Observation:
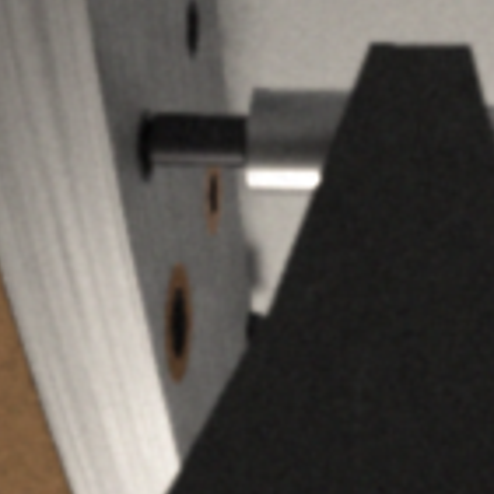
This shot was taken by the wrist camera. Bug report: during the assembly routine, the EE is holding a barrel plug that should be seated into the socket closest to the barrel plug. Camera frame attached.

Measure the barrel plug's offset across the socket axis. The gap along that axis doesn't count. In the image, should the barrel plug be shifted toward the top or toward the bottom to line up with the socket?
Toward the bottom
